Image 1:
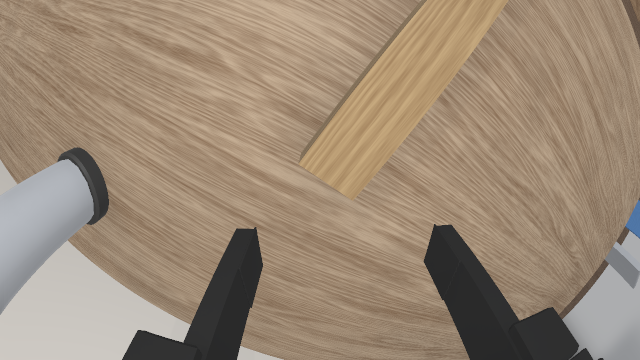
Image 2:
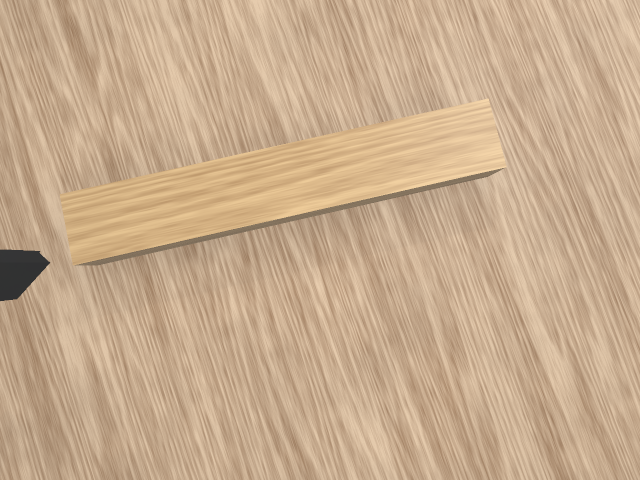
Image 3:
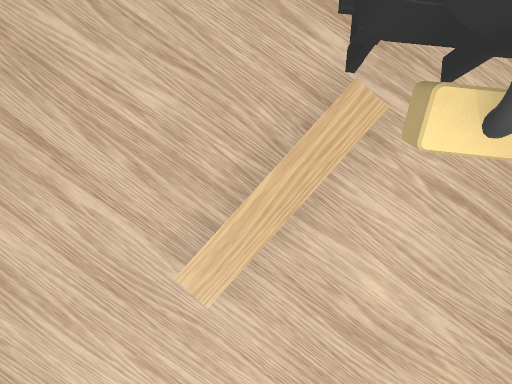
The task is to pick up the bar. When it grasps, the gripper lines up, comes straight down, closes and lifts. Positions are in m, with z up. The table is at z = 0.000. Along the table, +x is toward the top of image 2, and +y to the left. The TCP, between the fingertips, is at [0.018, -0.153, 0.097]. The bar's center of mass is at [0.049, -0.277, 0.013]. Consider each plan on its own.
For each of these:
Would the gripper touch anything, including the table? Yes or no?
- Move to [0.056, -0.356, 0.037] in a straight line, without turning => No
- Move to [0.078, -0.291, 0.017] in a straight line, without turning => Yes
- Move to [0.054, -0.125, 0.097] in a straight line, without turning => No
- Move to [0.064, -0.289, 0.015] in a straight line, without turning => Yes
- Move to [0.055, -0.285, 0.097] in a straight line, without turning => No
